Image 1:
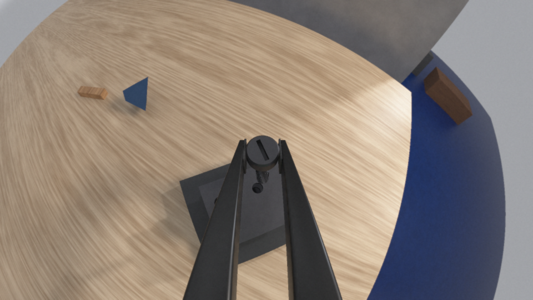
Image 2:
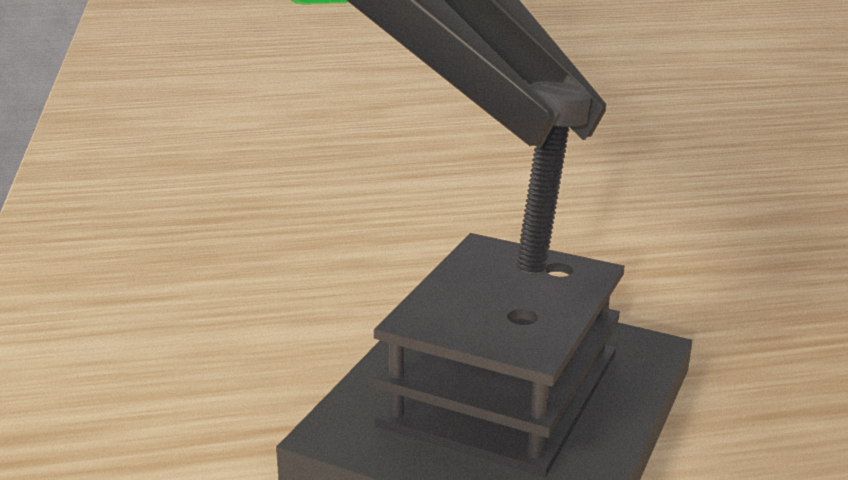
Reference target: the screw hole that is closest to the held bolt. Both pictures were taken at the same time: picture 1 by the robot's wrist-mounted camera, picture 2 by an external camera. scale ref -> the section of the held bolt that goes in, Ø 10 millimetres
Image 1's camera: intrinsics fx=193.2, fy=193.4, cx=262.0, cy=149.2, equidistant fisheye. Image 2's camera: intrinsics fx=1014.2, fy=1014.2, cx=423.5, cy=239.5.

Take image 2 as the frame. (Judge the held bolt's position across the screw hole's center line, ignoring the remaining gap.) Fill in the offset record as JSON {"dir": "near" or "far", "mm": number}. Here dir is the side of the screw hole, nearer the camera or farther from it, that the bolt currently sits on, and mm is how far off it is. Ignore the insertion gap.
{"dir": "near", "mm": 4}
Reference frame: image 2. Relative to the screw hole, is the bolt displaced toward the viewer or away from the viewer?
Toward the viewer
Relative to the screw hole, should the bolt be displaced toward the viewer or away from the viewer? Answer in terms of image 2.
Away from the viewer
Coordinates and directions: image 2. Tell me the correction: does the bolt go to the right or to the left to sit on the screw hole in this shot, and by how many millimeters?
To the left, 2 millimeters
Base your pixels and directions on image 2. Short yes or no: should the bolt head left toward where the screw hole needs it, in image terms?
Yes
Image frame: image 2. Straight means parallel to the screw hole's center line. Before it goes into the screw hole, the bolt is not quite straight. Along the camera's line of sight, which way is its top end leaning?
Away from the camera
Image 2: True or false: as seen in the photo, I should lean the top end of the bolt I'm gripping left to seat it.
True
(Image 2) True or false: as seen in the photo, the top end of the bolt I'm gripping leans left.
False
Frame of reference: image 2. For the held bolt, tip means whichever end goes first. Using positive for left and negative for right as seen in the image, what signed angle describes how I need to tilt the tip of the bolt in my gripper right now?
-5°
